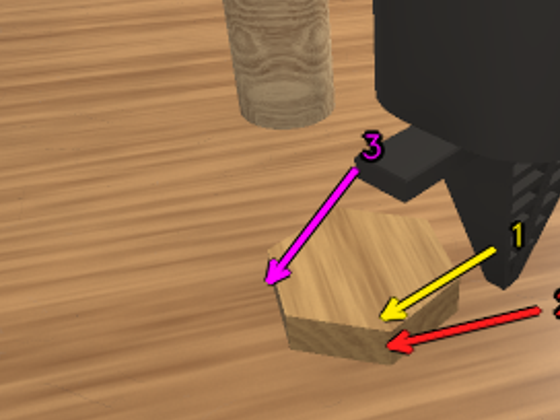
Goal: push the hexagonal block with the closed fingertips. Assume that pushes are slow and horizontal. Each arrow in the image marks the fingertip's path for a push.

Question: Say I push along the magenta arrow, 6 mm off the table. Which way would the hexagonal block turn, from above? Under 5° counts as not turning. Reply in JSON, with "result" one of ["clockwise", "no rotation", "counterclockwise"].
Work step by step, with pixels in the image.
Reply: The push goes from [354, 170] to [270, 280].
In the image, it goes mostly down.
The center of mass is at [362, 280].
The push's line passes left of the center of mass.
Pushing down, left of the center of mass, turns it counterclockwise.
Answer: {"result": "counterclockwise"}
